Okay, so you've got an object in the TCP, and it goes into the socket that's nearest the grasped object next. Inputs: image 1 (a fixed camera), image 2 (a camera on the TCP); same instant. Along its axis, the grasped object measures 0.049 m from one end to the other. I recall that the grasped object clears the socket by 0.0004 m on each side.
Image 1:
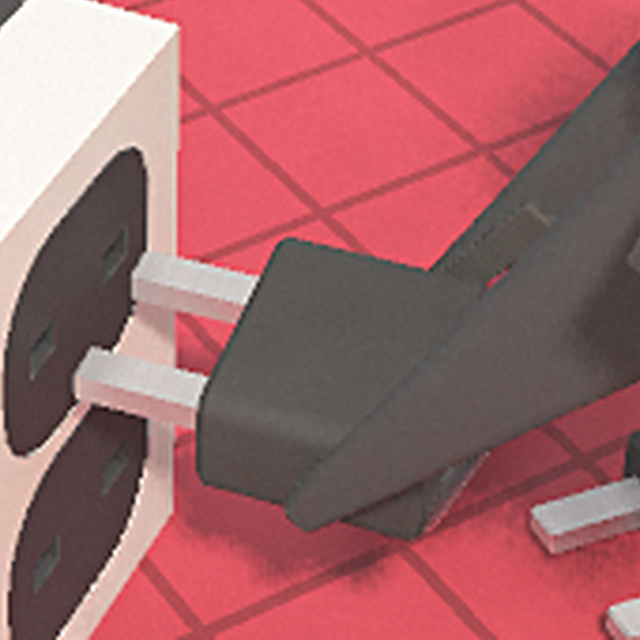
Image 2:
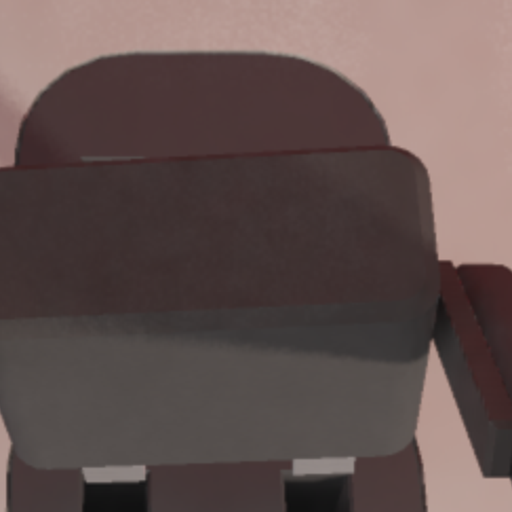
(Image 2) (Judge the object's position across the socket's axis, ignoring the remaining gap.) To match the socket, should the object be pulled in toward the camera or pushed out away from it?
Pulled in
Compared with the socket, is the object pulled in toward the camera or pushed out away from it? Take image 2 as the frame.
Pushed out
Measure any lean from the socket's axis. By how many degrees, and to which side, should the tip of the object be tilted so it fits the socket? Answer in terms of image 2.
6° to the left
